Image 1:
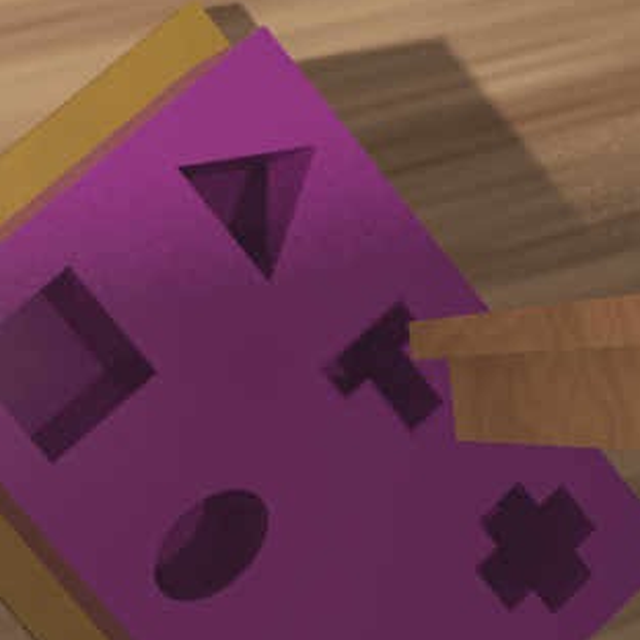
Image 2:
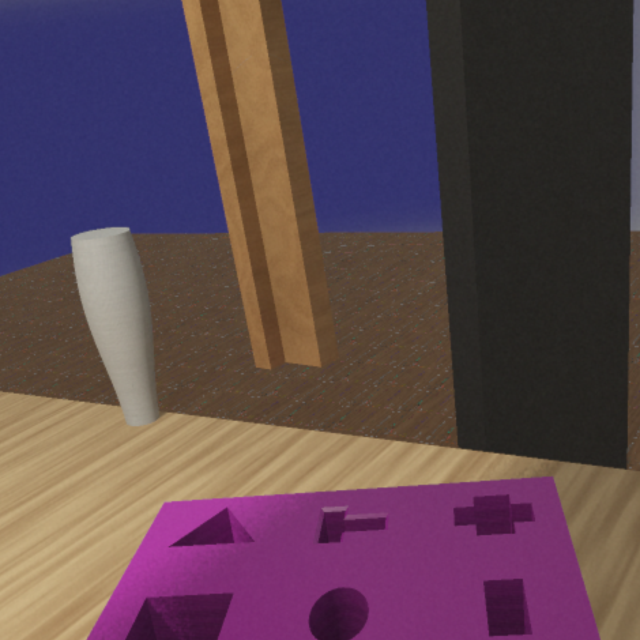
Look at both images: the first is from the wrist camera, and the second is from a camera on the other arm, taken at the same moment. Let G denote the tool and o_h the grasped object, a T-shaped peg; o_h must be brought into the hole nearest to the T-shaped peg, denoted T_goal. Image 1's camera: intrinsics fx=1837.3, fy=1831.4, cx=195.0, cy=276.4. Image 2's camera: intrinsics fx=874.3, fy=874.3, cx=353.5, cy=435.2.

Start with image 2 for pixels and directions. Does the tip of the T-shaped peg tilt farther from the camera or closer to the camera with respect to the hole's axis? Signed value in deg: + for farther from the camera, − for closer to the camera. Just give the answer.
0
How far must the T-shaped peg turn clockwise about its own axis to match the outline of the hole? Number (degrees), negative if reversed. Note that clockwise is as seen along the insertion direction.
-35
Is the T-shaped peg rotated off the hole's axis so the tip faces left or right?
right
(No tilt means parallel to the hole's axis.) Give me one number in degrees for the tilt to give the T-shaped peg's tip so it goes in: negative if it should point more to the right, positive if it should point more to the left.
+2°
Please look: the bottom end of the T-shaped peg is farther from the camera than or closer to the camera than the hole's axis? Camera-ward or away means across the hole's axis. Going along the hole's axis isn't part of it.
closer
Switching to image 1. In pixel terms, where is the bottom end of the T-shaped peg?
(472, 377)
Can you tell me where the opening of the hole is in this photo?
(397, 376)
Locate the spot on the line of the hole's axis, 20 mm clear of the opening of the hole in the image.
(451, 377)
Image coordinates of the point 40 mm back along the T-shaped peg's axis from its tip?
(625, 371)
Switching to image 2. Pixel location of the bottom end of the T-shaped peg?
(304, 359)
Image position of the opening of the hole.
(352, 522)
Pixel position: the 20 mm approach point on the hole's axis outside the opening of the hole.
(342, 447)
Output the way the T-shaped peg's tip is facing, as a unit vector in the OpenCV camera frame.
[0.14, 0.91, 0.40]
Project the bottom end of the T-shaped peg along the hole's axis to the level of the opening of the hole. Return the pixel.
(329, 535)
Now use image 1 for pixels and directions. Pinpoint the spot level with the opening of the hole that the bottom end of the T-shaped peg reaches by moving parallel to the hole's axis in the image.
(349, 374)
